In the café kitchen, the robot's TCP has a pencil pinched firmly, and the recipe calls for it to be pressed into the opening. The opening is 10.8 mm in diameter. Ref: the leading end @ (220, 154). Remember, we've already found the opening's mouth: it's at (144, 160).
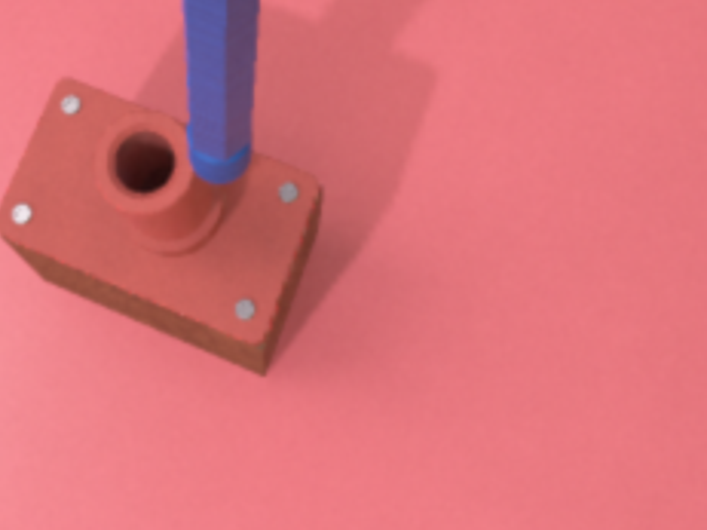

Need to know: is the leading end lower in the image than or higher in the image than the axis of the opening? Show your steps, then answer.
Leading end at (220, 154), opening at (144, 160)
Gap along the axis ≈ 12.2 mm
Pushed straight in, it lands at (225, 167)
Its miss has a component of 7.7 px down in the image
Scale that way ≈ 5.93 px/mm
Offset = 7.7 / 5.93 = 1.3 mm
Answer: lower
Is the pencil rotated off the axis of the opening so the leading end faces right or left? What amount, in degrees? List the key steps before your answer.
Leading end at (220, 154)
50 mm back along its center line: (219, 28)
If it were straight, that would be at (191, 80)
The difference has a component of 27.7 px right
At about 7.92 px/mm, that's 27.7 / 7.92 = 3.5 mm
Its back end leans asin(3.5 / 50) = 4° that way, so its leading end points left
Answer: left, 4°
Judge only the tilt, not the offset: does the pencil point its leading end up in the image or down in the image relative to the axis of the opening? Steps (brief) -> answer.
Leading end at (220, 154)
50 mm back along its center line: (219, 28)
If it were straight, that would be at (191, 80)
The difference has a component of 52.6 px up in the image
At about 7.79 px/mm, that's 52.6 / 7.79 = 6.8 mm
Its back end leans asin(6.8 / 50) = 8° that way, so its leading end points down in the image
Answer: down
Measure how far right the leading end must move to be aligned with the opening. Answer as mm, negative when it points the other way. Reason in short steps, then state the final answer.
Leading end at (220, 154), opening at (144, 160)
Gap along the axis ≈ 12.2 mm
Pushed straight in, it lands at (225, 167)
Its miss has a component of 81.1 px right
Scale that way ≈ 5.81 px/mm
Offset = 81.1 / 5.81 = 14.0 mm
Answer: -14.0
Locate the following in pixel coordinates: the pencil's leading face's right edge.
(245, 154)
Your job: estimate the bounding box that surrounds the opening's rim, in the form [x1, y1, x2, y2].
[113, 129, 175, 192]
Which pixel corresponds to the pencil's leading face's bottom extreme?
(220, 179)
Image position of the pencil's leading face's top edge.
(220, 129)
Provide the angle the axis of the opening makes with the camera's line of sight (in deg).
13°
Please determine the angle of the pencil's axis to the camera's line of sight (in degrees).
18°
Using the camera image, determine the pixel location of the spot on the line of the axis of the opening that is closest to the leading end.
(134, 147)
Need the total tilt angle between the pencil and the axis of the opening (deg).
9°
